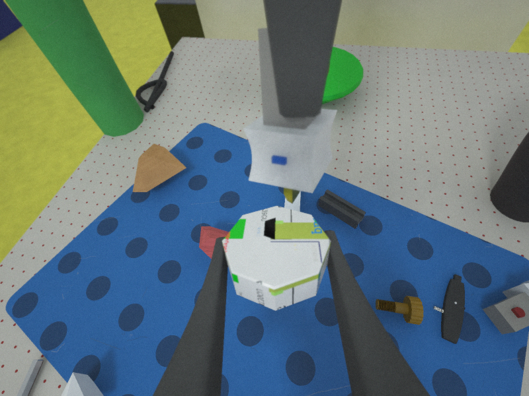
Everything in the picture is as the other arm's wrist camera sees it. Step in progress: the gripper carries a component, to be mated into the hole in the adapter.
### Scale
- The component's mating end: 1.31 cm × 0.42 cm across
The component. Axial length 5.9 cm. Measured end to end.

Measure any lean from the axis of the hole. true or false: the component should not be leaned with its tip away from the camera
false
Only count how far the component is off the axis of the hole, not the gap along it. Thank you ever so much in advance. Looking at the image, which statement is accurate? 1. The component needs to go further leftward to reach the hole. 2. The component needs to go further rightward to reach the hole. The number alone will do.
1
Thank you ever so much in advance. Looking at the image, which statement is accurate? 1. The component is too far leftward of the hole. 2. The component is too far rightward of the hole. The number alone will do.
2
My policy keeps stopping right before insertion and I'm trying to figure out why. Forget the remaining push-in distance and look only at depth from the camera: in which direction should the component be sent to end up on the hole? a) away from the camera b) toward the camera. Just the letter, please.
a
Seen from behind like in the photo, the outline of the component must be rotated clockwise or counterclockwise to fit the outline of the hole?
counterclockwise
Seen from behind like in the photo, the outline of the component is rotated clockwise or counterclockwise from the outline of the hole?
clockwise
